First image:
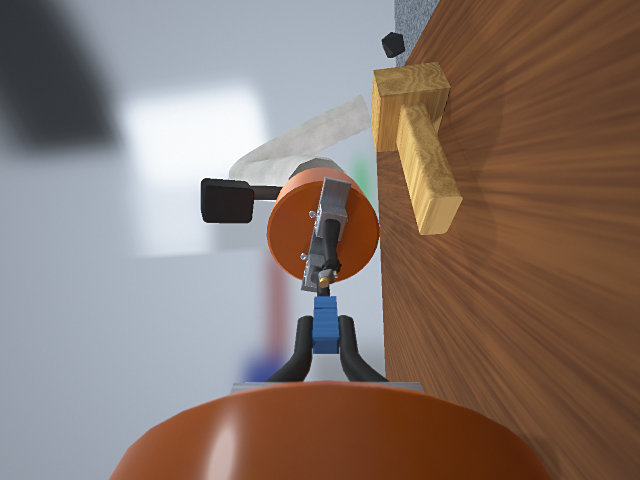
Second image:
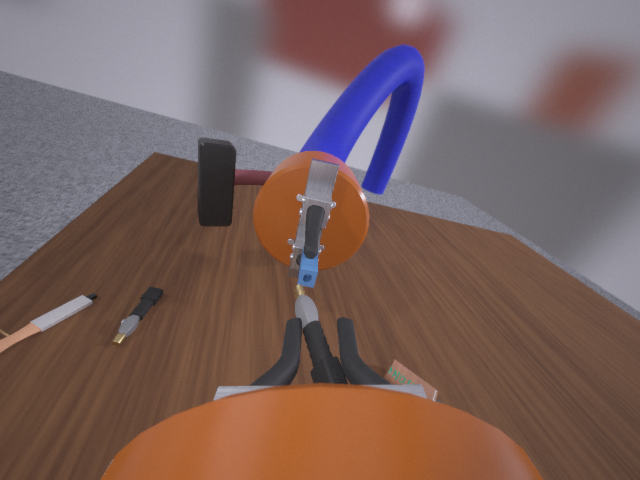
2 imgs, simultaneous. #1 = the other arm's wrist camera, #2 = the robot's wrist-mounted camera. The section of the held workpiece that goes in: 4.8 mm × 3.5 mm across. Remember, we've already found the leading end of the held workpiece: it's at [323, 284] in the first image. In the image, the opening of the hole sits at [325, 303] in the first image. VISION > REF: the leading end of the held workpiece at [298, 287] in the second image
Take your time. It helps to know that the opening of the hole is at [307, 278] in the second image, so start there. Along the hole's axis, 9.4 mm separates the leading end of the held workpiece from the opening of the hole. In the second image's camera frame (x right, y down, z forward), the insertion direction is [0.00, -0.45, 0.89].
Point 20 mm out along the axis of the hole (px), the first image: [325, 278]
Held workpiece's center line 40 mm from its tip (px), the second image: [327, 374]
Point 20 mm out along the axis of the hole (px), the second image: [305, 306]
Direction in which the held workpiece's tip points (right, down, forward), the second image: [-0.30, -0.59, 0.75]
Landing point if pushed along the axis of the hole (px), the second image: [299, 275]
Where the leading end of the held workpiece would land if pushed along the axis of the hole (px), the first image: [323, 296]
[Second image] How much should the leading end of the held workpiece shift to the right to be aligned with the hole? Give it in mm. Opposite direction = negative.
3.8
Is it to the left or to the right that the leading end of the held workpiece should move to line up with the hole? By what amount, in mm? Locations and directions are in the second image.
Right, 3.8 mm
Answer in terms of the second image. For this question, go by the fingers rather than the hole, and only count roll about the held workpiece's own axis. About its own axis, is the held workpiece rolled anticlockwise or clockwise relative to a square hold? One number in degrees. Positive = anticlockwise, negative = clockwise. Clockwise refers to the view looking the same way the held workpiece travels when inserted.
-31
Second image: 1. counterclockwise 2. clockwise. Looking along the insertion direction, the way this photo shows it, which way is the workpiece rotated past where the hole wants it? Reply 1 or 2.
2
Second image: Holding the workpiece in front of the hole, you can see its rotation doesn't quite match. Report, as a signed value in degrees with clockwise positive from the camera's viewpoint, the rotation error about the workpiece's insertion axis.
+16 degrees
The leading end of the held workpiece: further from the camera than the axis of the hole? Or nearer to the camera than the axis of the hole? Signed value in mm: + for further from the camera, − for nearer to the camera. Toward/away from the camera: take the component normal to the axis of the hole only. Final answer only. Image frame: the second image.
-1.0
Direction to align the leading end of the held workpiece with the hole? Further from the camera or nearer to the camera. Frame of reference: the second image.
Further
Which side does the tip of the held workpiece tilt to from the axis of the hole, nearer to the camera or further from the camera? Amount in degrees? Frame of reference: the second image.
Nearer, 9°
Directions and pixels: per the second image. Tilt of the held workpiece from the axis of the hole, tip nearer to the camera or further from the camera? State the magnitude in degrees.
Nearer, 9°
